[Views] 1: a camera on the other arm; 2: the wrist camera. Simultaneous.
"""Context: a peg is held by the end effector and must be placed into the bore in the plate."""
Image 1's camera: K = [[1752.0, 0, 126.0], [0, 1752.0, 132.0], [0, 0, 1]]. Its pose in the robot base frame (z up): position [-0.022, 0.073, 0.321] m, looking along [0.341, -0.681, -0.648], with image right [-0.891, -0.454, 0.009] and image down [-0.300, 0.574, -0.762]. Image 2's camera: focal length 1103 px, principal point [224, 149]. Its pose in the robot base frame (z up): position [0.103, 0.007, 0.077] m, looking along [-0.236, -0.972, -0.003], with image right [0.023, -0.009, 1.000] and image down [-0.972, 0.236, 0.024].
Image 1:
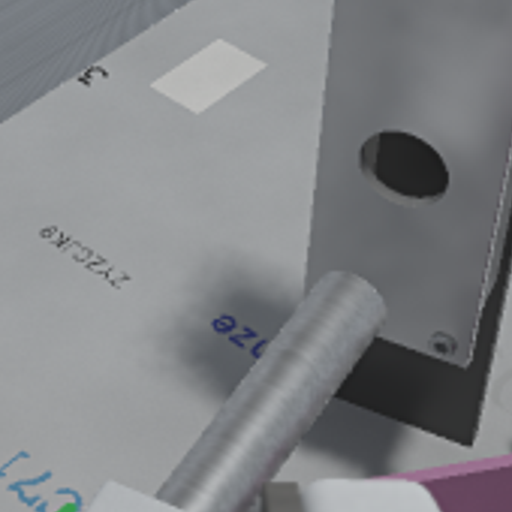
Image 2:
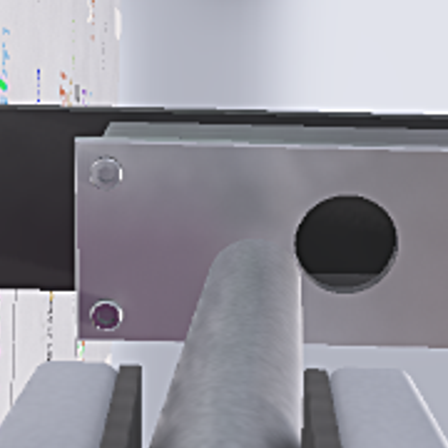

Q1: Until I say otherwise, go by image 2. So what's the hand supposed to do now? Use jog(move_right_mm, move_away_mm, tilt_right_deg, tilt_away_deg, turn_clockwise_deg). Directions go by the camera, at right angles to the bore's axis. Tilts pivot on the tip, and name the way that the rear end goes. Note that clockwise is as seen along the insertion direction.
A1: jog(15.9, 3.6, 2, 7, 0)
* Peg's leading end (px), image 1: [355, 297]
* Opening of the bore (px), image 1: [403, 169]
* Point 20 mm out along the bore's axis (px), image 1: [365, 233]
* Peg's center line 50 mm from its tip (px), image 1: [218, 482]
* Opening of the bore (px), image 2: [346, 244]
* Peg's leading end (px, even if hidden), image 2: [254, 283]
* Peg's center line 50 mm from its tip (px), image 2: [236, 393]
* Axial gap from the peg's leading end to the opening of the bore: 20 mm
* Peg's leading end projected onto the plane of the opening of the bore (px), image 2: [252, 241]
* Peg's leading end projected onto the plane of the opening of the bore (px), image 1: [393, 230]
